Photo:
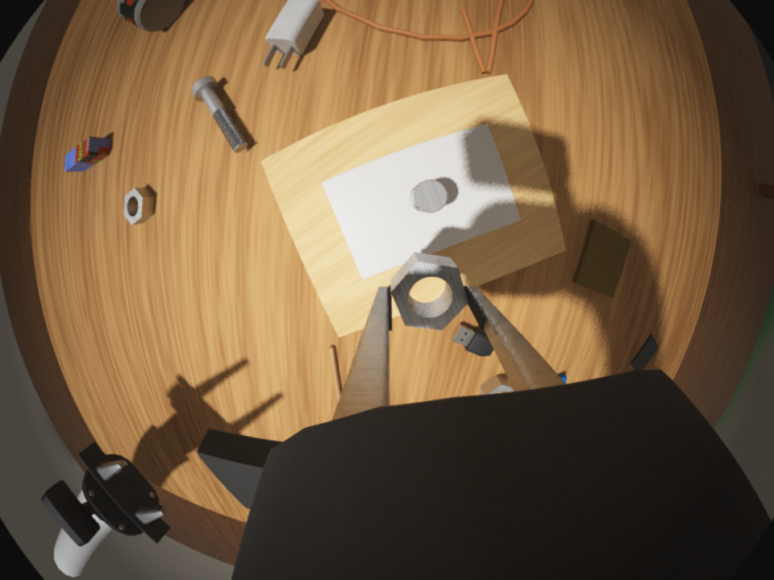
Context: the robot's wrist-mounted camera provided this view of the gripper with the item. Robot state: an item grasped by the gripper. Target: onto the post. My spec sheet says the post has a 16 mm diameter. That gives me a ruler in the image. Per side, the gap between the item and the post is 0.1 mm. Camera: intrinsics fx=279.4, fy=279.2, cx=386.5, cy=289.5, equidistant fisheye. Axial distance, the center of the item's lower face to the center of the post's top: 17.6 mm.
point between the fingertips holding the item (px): [428, 290]
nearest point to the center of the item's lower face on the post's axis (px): [438, 194]
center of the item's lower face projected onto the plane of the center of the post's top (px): [421, 274]
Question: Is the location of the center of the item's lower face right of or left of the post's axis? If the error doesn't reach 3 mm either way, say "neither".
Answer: left
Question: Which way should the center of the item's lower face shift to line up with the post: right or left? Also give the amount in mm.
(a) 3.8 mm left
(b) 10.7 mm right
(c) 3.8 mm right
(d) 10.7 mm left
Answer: c
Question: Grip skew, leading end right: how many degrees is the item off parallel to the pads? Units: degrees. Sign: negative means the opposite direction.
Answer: 0
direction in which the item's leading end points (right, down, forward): [0.00, -0.38, 0.93]
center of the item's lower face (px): [426, 284]
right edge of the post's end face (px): [446, 196]
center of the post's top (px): [431, 195]
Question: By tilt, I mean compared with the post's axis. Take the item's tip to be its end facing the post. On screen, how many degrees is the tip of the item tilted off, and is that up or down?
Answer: 5°, up
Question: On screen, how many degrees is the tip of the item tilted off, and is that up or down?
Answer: 5°, up
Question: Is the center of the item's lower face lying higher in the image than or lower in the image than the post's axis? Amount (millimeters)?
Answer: 36.6 mm lower
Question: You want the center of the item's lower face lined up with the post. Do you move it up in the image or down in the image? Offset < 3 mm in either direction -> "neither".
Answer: up
